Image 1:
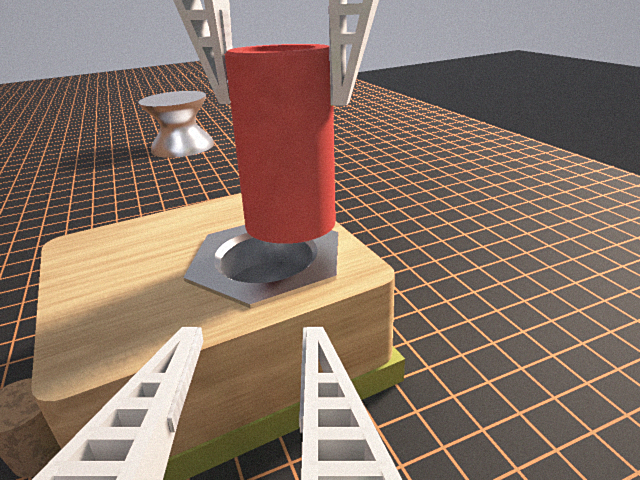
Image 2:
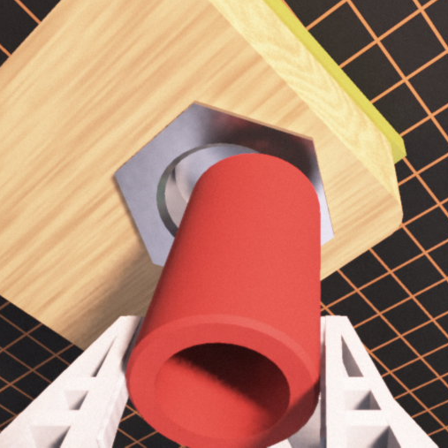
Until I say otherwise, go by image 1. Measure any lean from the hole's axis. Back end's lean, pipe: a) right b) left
a
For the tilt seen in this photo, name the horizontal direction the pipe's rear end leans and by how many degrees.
Right, 2°
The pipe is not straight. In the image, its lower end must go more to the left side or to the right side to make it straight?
right
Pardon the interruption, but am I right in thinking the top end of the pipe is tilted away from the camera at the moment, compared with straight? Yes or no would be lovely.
Yes
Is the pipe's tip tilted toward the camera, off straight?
Yes.
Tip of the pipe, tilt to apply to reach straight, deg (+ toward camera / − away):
-3°
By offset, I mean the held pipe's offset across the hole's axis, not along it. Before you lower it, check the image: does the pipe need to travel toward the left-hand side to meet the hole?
Yes
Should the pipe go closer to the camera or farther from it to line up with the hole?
Closer
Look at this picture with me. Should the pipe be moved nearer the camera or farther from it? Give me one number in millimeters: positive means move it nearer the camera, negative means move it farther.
+1.6 mm
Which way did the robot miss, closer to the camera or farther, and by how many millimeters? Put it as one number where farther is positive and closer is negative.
+1.6 mm
